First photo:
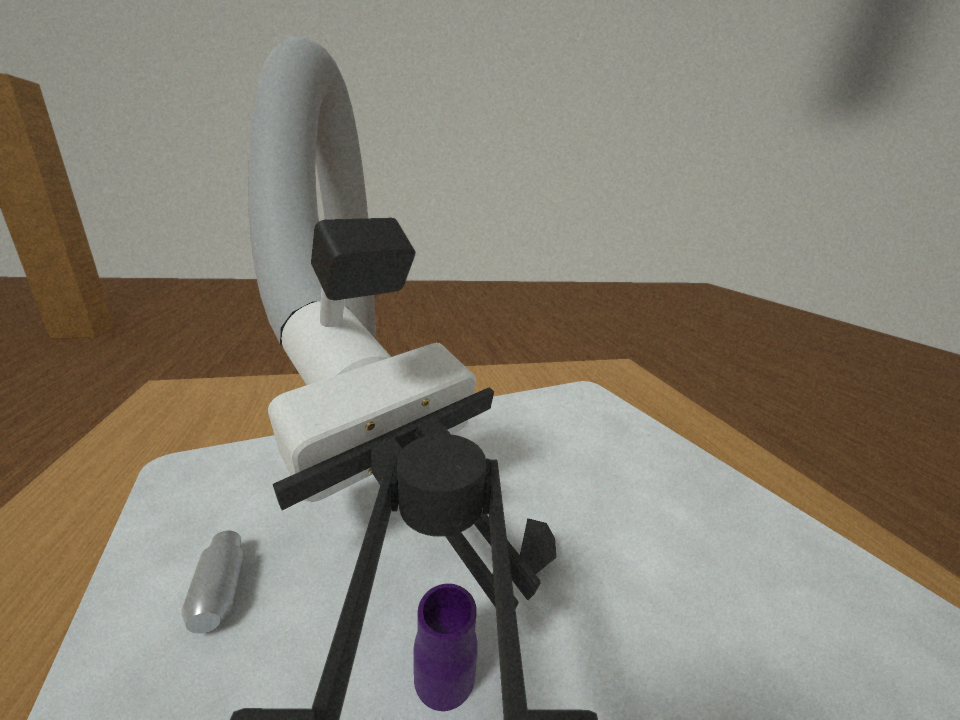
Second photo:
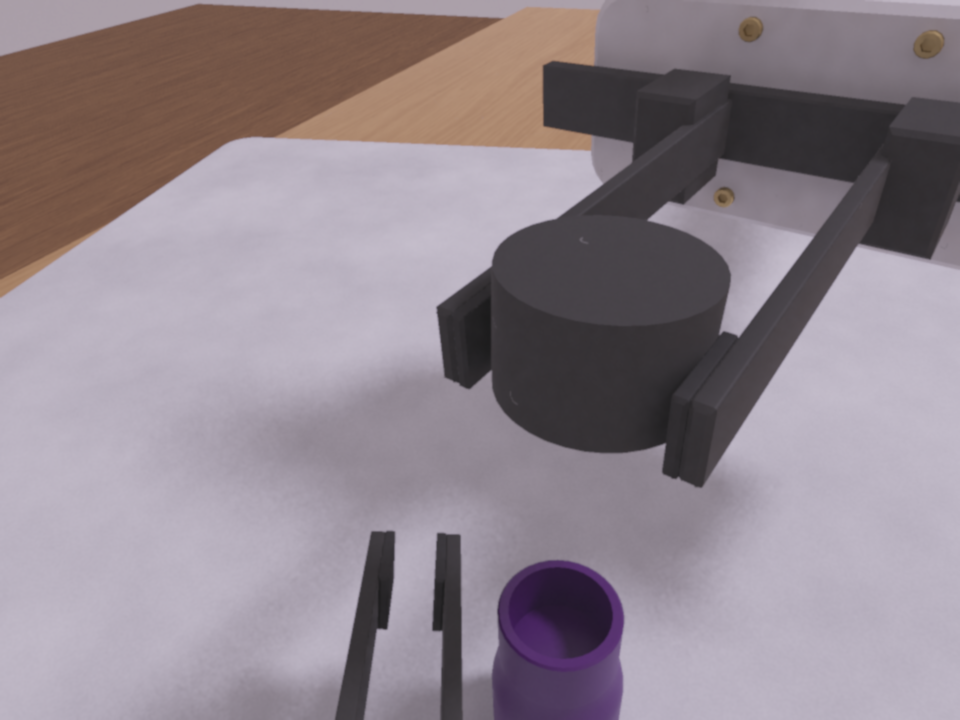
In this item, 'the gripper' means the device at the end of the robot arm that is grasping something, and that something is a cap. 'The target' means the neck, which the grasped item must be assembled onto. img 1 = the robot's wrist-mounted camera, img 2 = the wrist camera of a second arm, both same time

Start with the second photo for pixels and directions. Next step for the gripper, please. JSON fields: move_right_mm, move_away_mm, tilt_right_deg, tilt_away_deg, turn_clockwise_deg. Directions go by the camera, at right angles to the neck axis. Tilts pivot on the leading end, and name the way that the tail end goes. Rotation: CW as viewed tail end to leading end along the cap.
{"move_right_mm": -3.4, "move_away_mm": 1.0, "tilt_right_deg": -2, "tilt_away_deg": -1, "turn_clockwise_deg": 0}
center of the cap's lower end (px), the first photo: (441, 502)
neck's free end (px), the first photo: (447, 609)
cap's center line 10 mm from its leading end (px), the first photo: (441, 480)
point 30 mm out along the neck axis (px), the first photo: (449, 555)
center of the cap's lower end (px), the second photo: (595, 383)
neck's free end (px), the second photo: (560, 610)
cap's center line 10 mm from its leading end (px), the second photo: (602, 323)
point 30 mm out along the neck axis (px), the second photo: (565, 502)
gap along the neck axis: 55.9 mm
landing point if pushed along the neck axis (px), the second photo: (578, 617)
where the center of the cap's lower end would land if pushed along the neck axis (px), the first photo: (438, 610)
